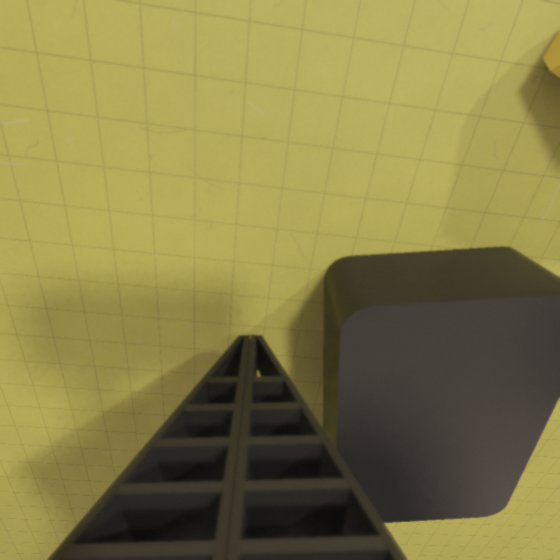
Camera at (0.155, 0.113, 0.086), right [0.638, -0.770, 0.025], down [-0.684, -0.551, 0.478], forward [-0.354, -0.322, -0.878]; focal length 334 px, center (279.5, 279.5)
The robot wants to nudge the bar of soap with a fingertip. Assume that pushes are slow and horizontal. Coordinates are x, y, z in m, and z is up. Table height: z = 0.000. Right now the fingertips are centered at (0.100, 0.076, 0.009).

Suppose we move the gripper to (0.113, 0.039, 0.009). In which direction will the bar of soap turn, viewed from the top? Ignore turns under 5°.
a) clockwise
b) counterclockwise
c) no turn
c

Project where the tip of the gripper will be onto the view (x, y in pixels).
(369, 383)

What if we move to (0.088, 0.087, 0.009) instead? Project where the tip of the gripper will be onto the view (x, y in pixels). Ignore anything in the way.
(196, 357)
